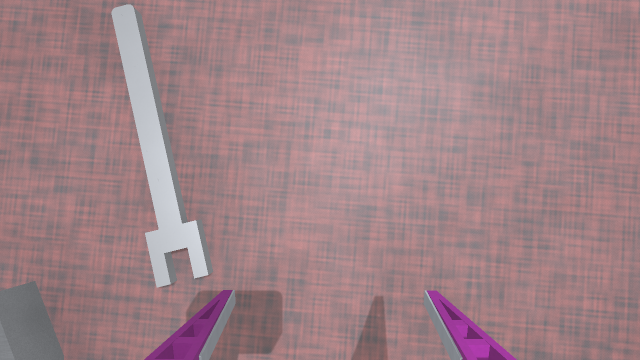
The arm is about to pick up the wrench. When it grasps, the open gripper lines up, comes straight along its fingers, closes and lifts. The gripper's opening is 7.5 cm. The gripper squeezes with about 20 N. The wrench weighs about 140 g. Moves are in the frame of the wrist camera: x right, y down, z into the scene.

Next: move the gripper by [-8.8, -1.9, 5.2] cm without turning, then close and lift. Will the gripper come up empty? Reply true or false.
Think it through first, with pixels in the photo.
Open fingertips: [100, 229] and [234, 229]
Their height above the table: 0.5 cm
Way in: clear.
The fingers overlap it by 0.4 cm from their tips.
Width at the pads: 2.9 cm
Once gripped, the pads press on it about 5° from head-on.
Weight: about 140 g
Center of mass: [157, 154]
The pads can hold that.
Answer: false
